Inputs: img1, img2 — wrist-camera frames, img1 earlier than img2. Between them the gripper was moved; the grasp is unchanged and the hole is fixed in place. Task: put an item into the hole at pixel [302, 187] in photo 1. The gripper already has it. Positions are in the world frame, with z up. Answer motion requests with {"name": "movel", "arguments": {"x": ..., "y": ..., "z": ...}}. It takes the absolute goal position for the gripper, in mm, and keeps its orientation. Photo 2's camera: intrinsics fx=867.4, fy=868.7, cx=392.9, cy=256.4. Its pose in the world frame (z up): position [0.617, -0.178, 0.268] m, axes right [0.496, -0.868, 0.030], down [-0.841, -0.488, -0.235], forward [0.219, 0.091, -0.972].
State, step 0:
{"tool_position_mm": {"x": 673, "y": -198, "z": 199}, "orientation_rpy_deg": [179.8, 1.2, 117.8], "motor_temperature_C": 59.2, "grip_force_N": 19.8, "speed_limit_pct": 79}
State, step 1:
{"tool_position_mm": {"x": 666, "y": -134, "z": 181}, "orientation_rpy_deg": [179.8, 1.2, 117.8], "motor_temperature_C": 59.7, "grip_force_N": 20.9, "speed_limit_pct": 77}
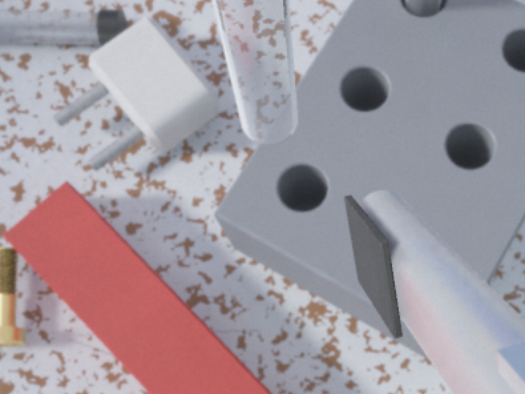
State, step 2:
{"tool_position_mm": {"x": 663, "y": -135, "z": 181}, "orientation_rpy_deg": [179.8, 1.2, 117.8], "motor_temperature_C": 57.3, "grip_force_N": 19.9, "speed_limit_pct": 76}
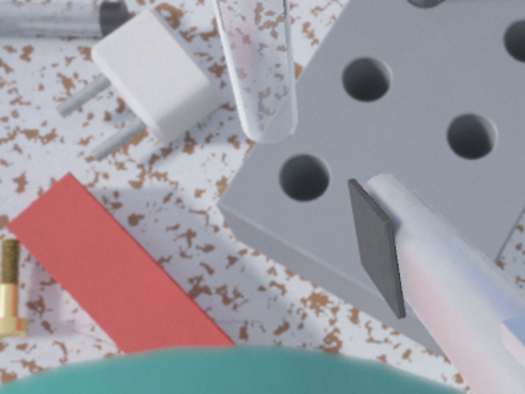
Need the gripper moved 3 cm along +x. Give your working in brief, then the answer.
Now at {"x": 663, "y": -135, "z": 181}
Move by {"x": 30, "y": 0, "z": 0}
x: 663 + 30 = 693
y: -135 + 0 = -135
z: 181 + 0 = 181
=> {"name": "movel", "arguments": {"x": 693, "y": -135, "z": 181}}
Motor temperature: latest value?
57.3 C
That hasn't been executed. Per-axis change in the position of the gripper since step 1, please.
{"x": -3, "y": -1, "z": 0}
